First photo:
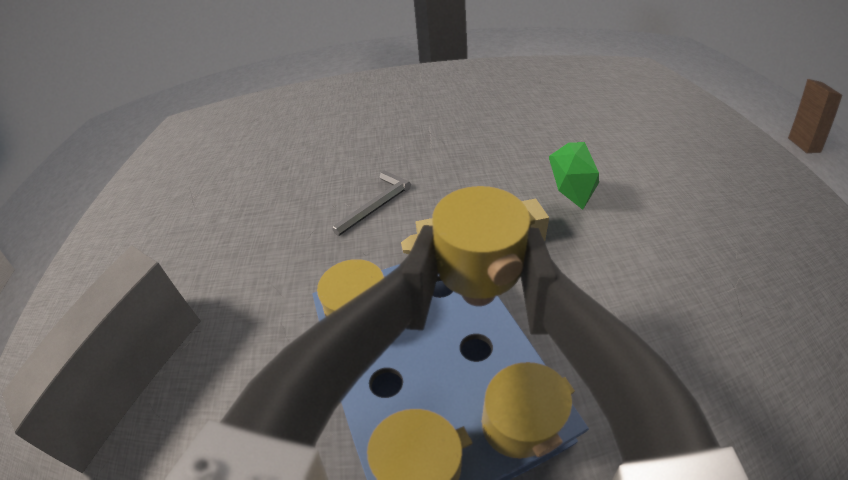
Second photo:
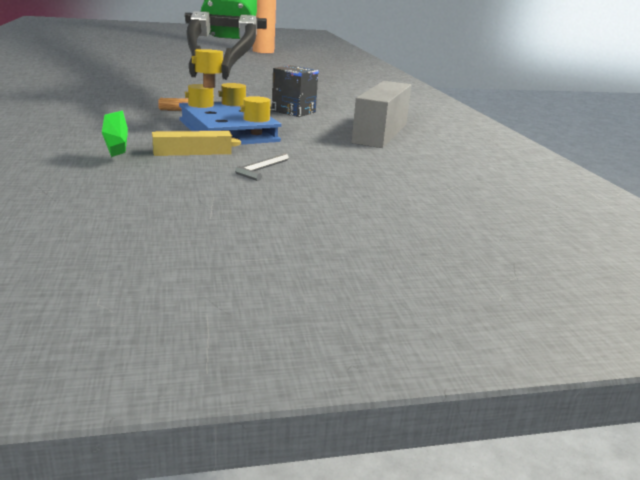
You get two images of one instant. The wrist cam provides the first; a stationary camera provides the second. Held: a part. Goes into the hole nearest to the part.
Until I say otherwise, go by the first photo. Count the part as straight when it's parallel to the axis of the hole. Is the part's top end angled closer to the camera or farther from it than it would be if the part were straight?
It's angled closer to the camera.

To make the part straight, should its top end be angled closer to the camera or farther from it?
It should be angled farther from the camera.

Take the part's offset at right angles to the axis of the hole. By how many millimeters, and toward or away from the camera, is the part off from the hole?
6 mm away from the camera.

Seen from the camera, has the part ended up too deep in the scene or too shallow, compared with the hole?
Too deep

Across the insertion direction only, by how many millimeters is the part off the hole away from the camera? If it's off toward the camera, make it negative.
+6 mm
